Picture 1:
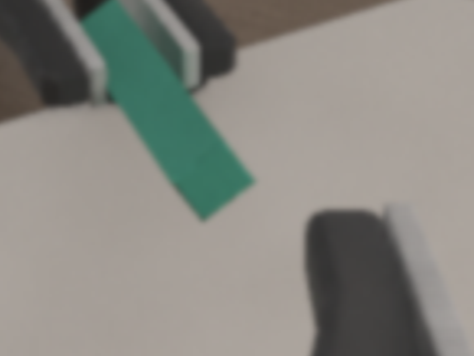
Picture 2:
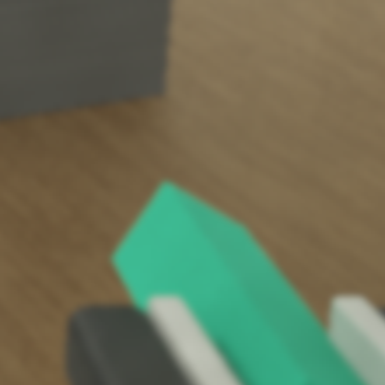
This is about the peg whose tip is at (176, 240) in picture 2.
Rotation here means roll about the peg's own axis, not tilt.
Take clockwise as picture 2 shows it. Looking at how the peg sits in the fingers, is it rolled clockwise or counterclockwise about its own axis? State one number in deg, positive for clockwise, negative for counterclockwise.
+31
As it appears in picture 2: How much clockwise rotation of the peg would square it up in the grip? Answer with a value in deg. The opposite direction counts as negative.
-31
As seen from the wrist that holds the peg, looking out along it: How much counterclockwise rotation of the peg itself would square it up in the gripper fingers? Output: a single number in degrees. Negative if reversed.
+31
